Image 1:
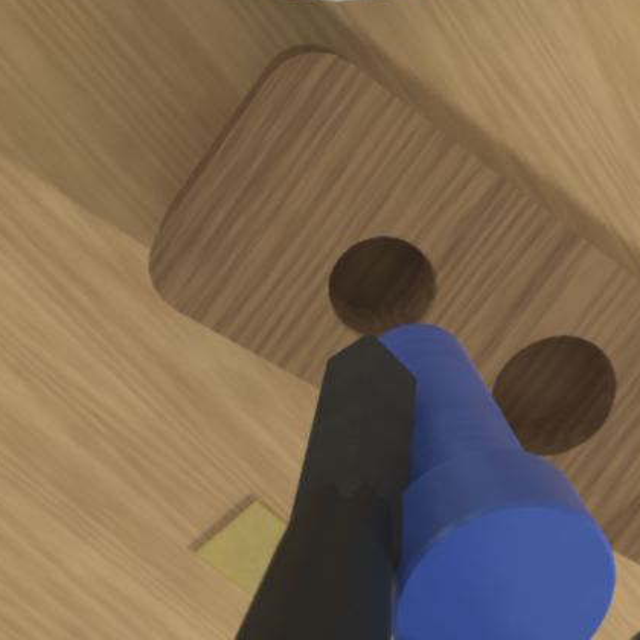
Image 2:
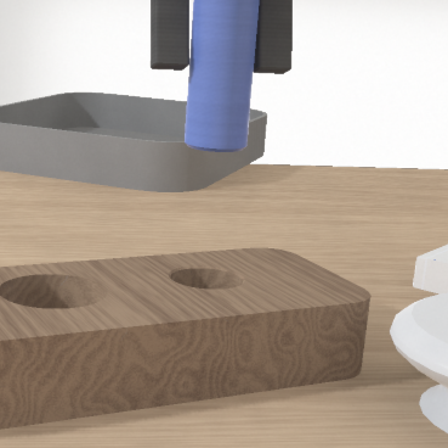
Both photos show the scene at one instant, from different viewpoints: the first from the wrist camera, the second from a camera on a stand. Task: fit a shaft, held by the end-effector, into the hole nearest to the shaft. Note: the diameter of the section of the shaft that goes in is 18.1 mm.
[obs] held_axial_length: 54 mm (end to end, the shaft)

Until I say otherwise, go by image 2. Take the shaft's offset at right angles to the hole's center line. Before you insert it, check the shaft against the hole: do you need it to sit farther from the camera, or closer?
Closer

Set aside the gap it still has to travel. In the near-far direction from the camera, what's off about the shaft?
It's too far from the camera.
